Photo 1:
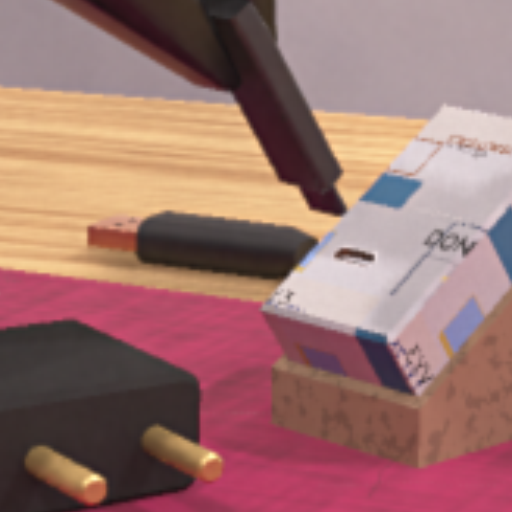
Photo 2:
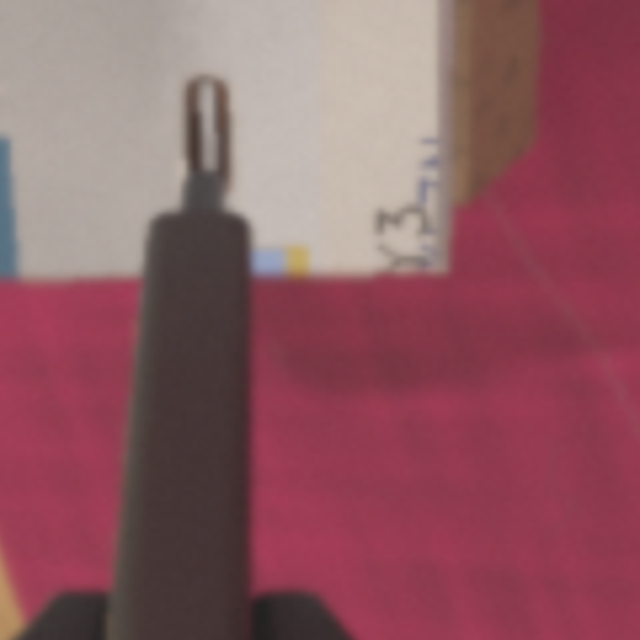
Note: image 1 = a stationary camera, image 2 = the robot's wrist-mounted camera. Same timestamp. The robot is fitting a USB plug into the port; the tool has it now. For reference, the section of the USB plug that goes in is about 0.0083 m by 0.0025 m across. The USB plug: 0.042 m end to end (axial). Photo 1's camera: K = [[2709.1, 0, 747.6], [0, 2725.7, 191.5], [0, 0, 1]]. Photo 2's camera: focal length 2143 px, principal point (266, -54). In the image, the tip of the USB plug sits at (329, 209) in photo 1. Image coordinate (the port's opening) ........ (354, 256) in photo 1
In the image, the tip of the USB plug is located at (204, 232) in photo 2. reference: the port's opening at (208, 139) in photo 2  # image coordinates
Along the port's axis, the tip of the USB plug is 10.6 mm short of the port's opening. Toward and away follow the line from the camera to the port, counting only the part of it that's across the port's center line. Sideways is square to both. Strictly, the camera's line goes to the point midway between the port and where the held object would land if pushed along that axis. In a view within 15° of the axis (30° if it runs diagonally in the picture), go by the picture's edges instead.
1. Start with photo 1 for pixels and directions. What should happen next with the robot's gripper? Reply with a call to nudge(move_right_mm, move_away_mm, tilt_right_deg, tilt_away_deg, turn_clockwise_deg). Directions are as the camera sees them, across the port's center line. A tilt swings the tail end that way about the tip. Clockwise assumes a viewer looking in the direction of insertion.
nudge(0.1, 0.0, 0, 0, -1)
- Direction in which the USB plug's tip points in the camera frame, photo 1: [0.30, 0.74, 0.61]
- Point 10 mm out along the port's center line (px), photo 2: (203, 226)
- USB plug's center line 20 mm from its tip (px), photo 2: (193, 456)
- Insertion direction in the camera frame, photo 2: [0.00, -0.40, 0.92]
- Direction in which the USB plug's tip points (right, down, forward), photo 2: [0.00, -0.40, 0.92]
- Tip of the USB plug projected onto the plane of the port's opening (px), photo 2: (209, 139)
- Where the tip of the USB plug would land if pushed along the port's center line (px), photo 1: (354, 257)
